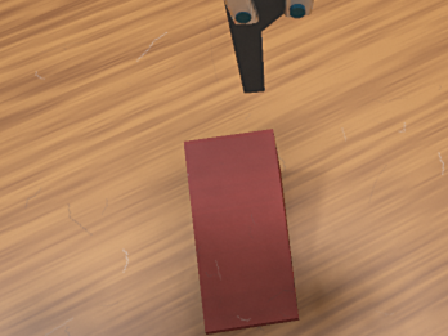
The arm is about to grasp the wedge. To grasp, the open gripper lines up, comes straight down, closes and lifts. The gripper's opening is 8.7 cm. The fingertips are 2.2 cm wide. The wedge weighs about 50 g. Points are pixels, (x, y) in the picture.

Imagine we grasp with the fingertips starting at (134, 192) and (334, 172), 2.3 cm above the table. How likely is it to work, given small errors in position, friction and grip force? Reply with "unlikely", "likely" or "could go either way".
likely
